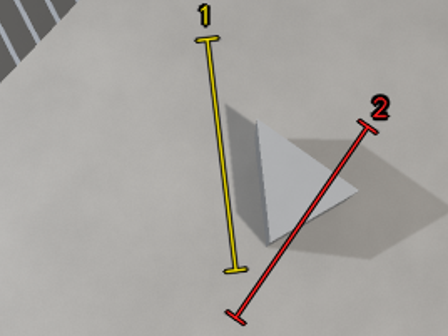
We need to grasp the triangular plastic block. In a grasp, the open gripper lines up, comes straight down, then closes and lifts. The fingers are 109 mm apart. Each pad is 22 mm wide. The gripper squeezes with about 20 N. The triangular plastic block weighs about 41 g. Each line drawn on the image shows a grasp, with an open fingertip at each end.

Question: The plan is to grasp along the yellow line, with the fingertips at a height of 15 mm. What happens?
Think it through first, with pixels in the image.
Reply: Open fingertips: [207, 39] and [235, 270]
Way in: clear.
Between the pads: nothing. They close 5 mm to the side of it.
Answer: The fingers miss it, and close on air.
